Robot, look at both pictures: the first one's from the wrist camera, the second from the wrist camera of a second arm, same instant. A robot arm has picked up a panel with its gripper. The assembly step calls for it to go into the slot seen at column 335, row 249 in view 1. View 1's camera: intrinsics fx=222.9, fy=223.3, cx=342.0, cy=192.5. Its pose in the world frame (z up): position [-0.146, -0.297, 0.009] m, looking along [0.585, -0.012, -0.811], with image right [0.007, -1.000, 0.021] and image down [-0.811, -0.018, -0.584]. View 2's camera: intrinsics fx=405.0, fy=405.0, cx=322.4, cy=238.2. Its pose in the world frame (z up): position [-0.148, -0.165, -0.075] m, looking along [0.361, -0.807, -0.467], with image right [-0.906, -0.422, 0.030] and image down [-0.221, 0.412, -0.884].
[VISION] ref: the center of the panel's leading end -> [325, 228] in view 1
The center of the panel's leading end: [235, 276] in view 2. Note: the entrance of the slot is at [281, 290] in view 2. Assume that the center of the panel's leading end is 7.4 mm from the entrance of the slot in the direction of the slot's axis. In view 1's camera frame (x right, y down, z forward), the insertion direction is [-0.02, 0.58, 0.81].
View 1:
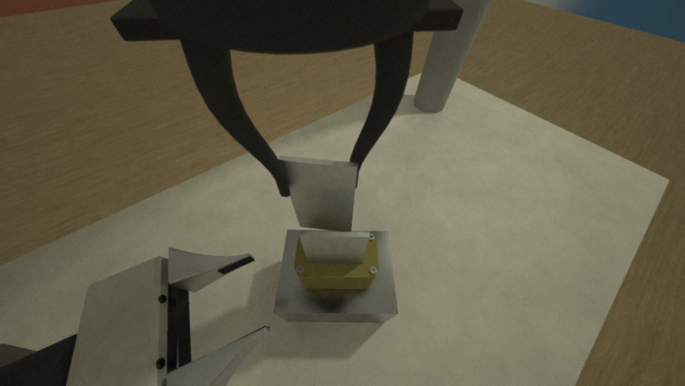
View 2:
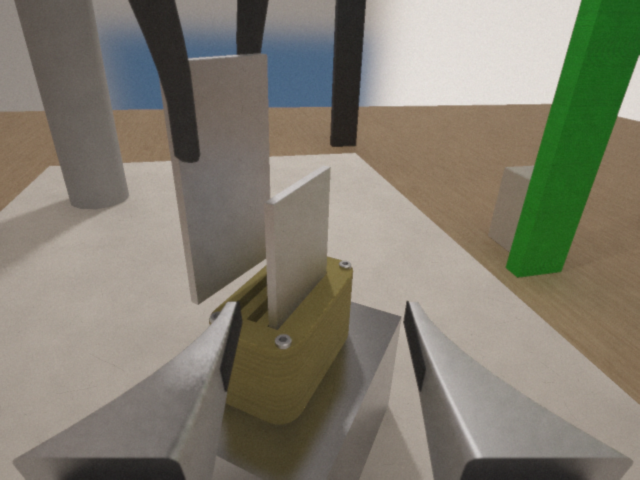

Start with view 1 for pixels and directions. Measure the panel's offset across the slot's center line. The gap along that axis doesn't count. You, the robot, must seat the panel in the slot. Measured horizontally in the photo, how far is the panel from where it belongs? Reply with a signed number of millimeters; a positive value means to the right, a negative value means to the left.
-7.6 mm
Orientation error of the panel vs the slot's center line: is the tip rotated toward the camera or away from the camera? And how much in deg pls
away, 1.0°
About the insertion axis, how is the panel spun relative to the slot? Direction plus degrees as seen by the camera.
CW 6.6°
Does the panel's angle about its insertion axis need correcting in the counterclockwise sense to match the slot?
Yes.
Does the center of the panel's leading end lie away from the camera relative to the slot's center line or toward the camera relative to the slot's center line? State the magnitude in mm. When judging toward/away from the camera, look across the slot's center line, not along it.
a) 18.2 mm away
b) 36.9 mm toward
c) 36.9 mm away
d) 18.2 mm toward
a
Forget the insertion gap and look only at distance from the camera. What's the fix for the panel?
Move it toward the camera.
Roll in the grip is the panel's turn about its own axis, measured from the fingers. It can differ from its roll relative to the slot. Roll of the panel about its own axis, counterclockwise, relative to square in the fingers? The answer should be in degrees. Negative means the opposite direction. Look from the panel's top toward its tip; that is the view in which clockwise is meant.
-15.3
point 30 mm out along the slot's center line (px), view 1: [335, 235]
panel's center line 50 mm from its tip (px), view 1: [322, 197]
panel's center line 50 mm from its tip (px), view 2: [227, 166]
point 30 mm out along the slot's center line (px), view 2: [279, 230]
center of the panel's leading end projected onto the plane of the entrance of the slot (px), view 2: [236, 290]
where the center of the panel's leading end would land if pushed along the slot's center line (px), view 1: [326, 231]
